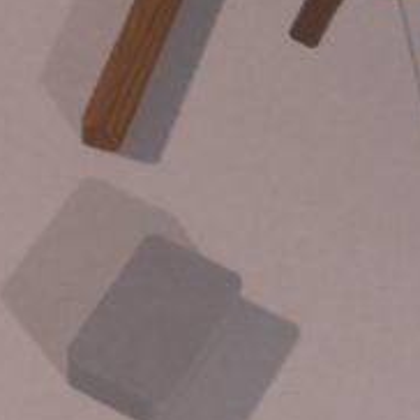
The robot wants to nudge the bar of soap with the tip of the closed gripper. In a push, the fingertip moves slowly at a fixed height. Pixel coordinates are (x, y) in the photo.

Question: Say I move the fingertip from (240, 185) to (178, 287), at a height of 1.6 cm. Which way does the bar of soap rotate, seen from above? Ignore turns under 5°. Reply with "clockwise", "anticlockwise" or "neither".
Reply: neither
